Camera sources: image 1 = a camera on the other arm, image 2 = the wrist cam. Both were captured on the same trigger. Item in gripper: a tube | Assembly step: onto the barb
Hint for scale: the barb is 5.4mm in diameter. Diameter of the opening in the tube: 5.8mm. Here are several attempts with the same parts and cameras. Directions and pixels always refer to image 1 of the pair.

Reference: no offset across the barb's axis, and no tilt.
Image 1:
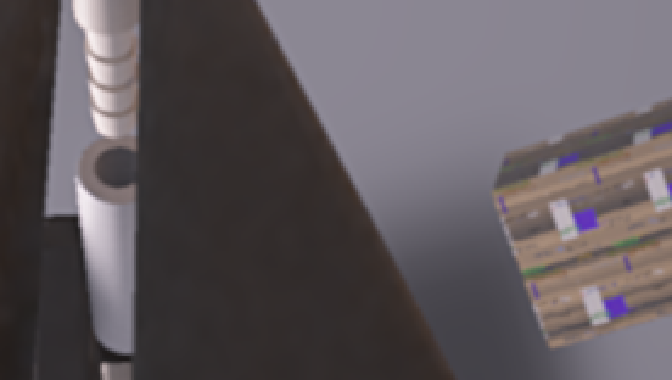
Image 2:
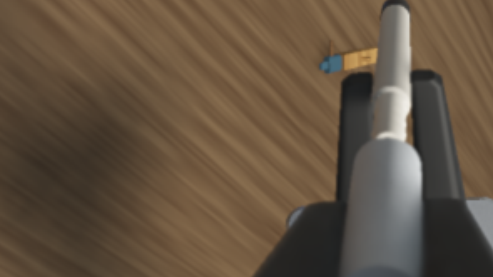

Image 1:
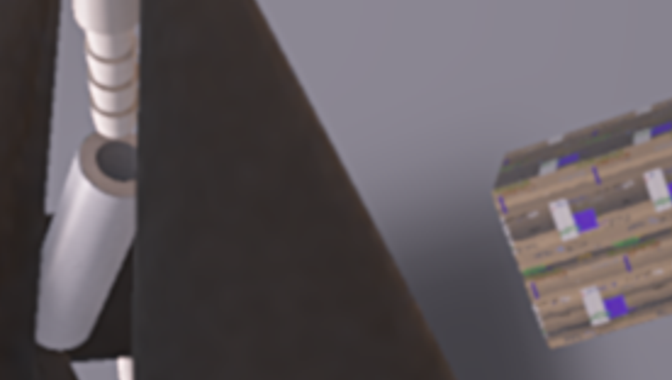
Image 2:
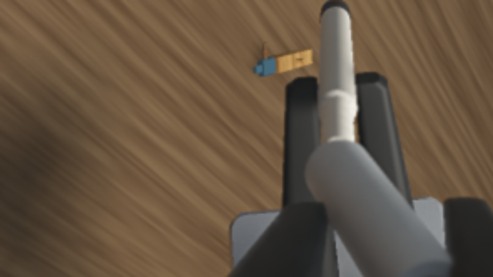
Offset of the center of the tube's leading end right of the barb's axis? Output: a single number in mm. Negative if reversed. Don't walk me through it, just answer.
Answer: 0.2

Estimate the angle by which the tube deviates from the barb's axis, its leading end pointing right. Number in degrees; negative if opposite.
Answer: 15

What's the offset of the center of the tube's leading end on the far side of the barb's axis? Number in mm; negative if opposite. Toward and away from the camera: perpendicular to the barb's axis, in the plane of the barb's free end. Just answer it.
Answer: 0.0
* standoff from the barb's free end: 7.5 mm

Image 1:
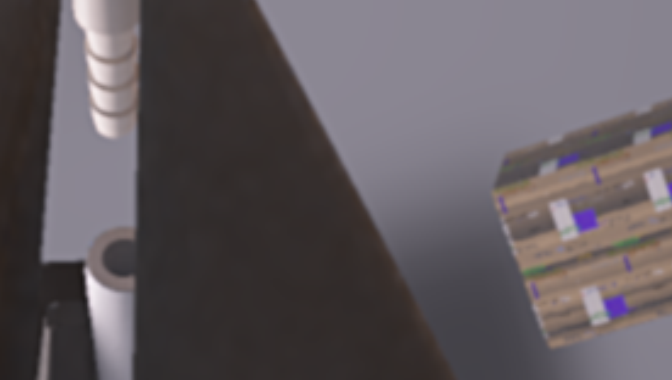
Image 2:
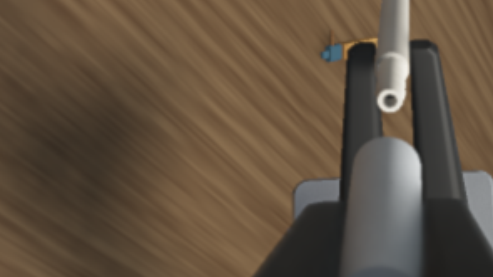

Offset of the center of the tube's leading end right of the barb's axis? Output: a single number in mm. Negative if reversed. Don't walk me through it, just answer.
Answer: 0.0

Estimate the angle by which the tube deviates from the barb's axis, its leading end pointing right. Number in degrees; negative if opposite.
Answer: 0

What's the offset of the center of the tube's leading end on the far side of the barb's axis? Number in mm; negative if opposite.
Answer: 0.0
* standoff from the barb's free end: 29.1 mm

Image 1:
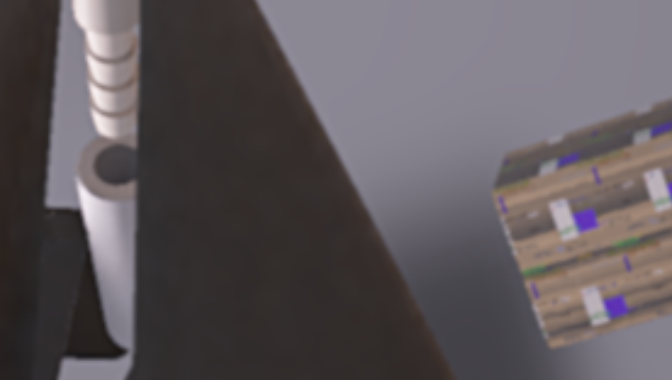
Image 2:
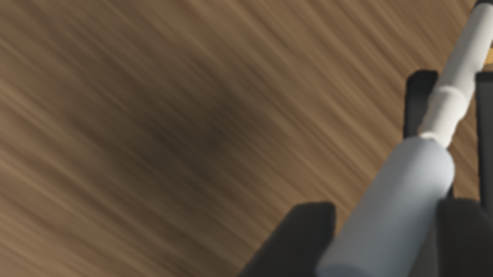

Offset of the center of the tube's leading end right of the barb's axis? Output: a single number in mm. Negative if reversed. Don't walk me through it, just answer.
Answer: 0.0

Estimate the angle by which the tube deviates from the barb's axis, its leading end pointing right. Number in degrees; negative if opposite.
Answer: -3

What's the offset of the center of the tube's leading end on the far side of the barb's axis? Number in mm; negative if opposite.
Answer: -0.2
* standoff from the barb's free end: 8.0 mm

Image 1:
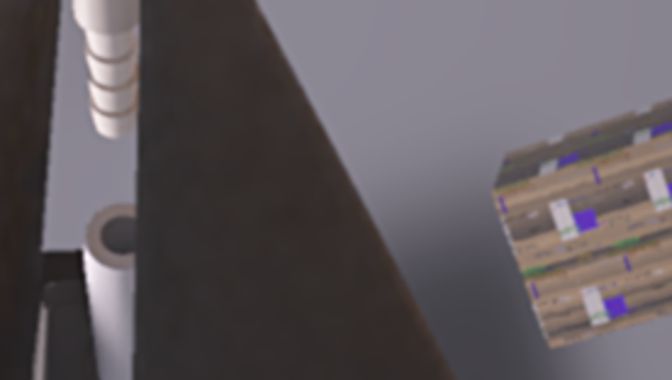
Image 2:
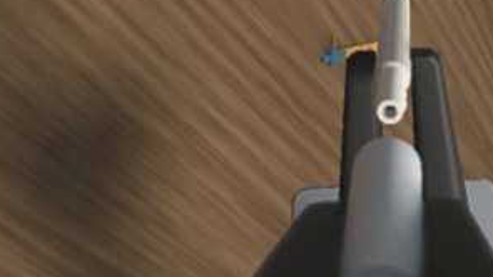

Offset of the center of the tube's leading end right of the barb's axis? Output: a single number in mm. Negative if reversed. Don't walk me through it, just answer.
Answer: 0.0

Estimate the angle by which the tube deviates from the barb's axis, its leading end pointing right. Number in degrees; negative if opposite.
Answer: 0

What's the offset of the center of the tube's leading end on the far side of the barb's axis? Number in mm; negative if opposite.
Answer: -0.1
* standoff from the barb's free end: 23.4 mm
